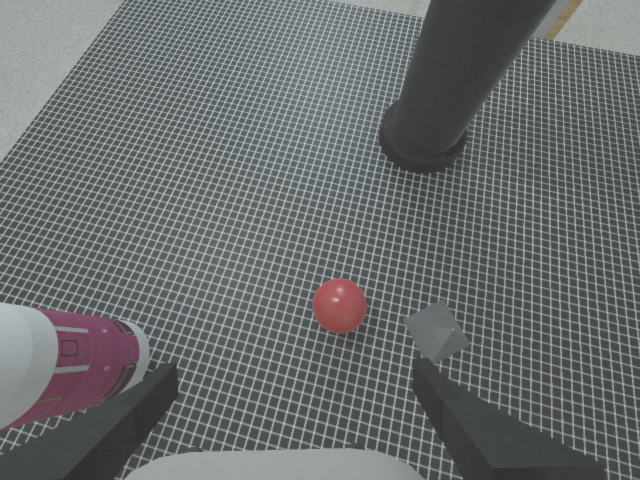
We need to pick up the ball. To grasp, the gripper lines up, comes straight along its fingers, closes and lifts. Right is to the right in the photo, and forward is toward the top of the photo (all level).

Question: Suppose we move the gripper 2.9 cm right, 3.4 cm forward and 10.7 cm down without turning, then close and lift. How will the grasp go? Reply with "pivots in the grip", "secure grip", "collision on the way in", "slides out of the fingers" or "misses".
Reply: secure grip

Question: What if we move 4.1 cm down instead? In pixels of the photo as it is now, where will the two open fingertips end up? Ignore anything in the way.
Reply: [211, 372] and [390, 368]

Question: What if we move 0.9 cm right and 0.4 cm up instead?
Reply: [195, 380] and [436, 375]

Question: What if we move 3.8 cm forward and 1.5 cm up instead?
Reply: [177, 281] and [413, 276]

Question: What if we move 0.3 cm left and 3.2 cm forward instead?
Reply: [183, 301] and [398, 297]

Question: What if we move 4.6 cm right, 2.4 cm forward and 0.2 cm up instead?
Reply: [290, 319] and [511, 315]

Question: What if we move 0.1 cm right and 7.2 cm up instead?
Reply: [10, 417] and [533, 405]

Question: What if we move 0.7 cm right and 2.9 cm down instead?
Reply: [217, 373] and [408, 369]

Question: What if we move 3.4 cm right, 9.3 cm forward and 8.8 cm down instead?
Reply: [289, 241] and [409, 239]
